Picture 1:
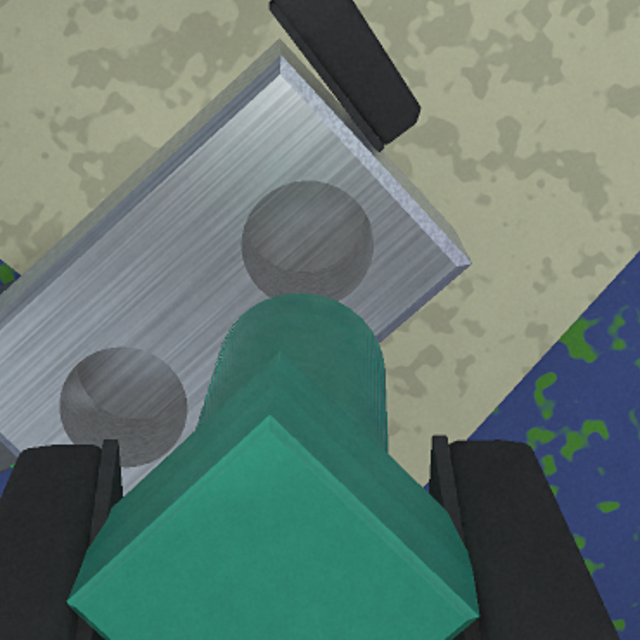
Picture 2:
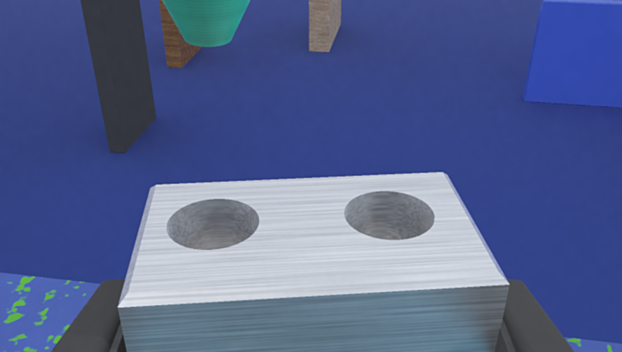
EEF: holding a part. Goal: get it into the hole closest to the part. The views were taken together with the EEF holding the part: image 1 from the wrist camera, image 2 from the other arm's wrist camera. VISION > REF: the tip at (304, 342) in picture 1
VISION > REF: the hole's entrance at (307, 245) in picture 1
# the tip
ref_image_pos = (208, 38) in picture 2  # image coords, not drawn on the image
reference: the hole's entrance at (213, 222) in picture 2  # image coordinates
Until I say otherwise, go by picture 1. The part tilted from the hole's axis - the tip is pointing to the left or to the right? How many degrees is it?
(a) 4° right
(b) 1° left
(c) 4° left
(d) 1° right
a
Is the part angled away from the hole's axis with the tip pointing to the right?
Yes
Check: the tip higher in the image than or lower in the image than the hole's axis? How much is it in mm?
1.3 mm lower
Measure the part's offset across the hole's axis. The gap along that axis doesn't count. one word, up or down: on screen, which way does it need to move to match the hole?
up
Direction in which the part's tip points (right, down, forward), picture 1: [0.08, -0.25, 0.97]
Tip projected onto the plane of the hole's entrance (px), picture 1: (298, 257)
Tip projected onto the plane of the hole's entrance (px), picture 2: (223, 220)
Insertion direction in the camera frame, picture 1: [0.01, -0.25, 0.97]
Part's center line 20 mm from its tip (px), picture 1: (293, 430)
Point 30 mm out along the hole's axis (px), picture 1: (317, 338)
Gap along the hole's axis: 27.2 mm
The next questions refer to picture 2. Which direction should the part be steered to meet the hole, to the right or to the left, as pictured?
It should be steered to the left.
